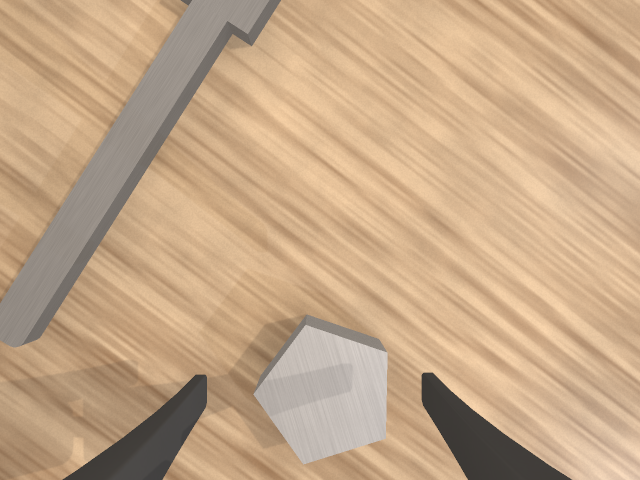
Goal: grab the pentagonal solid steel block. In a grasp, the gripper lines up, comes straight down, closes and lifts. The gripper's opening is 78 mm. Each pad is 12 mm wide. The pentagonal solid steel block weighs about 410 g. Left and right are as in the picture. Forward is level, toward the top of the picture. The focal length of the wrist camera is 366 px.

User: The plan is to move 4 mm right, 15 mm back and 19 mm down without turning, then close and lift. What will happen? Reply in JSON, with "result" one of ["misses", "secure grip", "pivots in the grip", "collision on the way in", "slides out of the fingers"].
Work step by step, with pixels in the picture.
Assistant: Open fingertips: (229, 404) and (416, 403)
Their height above the table: 29 mm
Way in: clear.
Between the pads: nothing. They close 8 mm short of it.
Answer: {"result": "misses"}
